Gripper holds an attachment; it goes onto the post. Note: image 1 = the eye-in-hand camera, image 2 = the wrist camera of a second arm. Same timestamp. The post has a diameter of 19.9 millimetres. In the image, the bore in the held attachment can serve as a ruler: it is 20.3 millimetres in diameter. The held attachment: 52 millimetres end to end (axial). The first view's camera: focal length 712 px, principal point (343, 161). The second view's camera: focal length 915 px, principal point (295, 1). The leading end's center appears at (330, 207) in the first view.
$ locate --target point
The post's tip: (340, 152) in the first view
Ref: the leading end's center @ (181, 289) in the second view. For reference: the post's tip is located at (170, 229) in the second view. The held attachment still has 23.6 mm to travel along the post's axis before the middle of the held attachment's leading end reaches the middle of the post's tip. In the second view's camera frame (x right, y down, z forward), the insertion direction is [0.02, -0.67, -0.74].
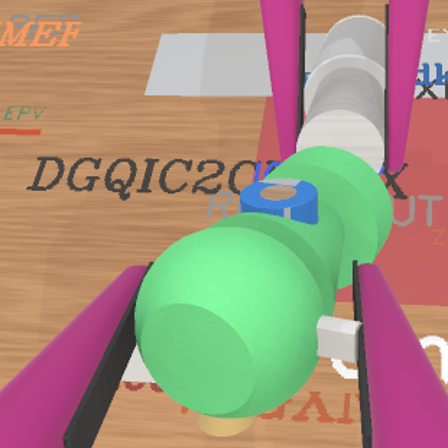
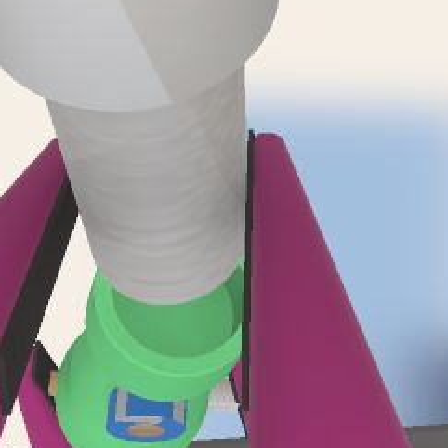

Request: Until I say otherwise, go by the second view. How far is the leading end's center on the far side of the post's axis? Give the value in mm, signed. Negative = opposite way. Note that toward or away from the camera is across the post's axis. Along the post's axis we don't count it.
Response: +3.1
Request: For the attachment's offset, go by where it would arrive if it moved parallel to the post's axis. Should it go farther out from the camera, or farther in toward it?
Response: Farther in toward the camera, 3.1 mm.
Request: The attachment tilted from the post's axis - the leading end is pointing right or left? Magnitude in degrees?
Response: 15° right
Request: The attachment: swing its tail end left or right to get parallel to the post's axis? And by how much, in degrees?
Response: 15° right
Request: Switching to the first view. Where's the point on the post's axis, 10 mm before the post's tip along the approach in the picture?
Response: (337, 168)
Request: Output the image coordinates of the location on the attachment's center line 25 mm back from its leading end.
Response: (278, 266)
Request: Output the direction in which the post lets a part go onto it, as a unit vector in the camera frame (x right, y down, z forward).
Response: [0.06, -0.34, 0.94]
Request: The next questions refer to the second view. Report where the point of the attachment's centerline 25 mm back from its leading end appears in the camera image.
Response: (150, 353)
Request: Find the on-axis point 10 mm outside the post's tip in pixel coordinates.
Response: (176, 266)
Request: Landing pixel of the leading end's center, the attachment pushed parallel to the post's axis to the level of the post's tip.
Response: (168, 207)
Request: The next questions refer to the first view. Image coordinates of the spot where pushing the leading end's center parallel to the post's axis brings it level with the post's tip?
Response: (338, 165)
